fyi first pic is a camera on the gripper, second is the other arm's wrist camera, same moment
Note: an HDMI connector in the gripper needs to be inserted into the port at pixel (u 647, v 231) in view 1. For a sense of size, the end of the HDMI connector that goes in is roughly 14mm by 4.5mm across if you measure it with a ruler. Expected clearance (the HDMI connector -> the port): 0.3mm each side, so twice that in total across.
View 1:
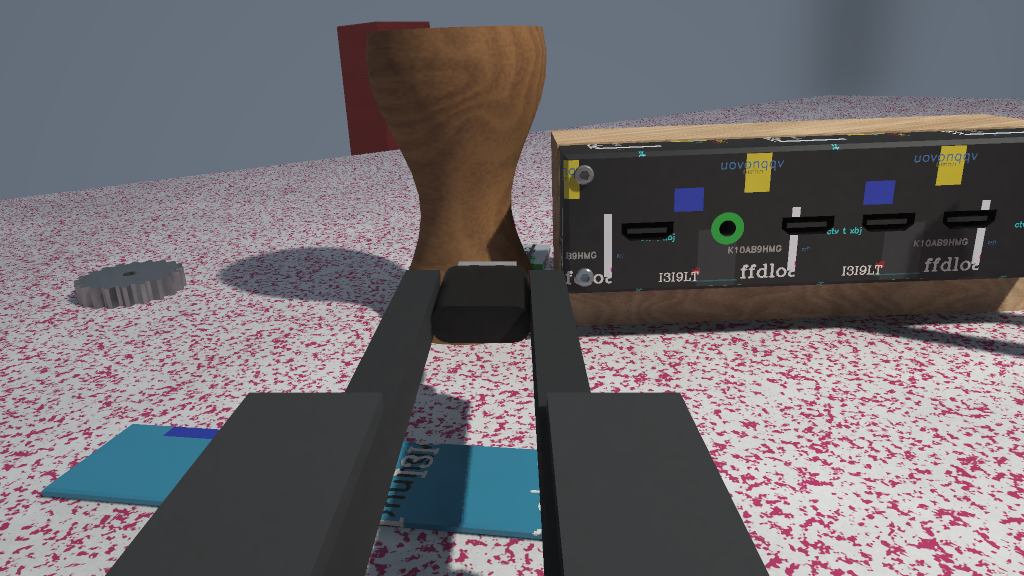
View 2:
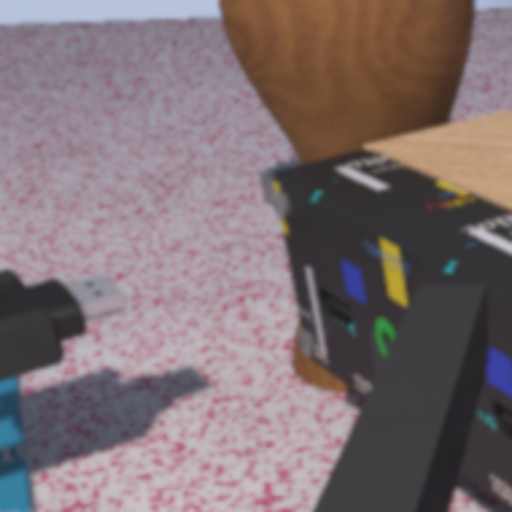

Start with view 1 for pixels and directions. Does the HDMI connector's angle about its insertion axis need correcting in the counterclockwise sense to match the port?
Yes.
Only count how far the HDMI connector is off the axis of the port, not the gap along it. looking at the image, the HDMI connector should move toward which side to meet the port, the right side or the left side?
the right side
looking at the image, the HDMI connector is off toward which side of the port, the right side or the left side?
the left side
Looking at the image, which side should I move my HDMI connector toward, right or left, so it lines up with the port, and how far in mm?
Right, 44 mm
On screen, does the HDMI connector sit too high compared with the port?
No
